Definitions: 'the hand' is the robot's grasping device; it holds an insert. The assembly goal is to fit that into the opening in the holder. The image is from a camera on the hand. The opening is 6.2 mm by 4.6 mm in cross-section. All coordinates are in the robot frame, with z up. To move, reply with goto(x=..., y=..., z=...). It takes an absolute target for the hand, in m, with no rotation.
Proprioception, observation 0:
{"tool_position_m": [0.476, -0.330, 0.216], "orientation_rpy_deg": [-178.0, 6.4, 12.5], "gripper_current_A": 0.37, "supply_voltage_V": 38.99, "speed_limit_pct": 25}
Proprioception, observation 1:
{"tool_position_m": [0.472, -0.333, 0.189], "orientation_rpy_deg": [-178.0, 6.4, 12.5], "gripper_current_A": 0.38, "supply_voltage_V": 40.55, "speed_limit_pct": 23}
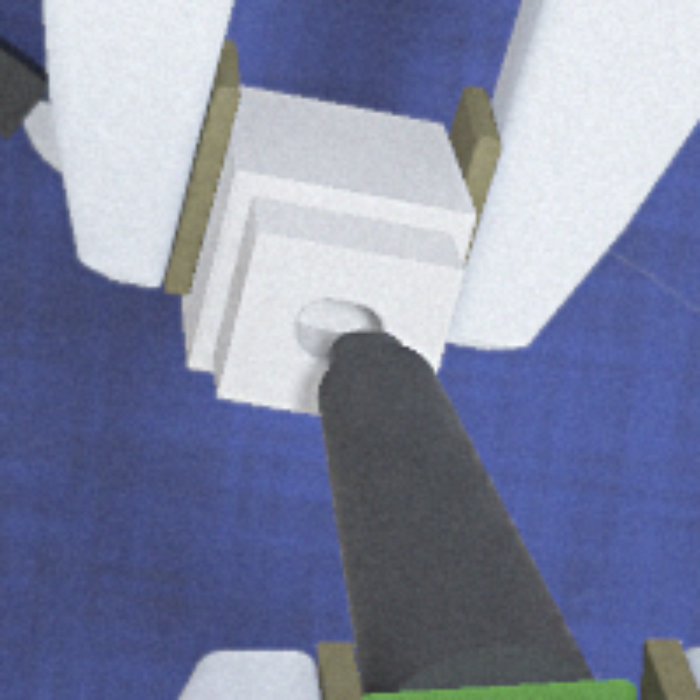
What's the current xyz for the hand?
[0.472, -0.333, 0.189]
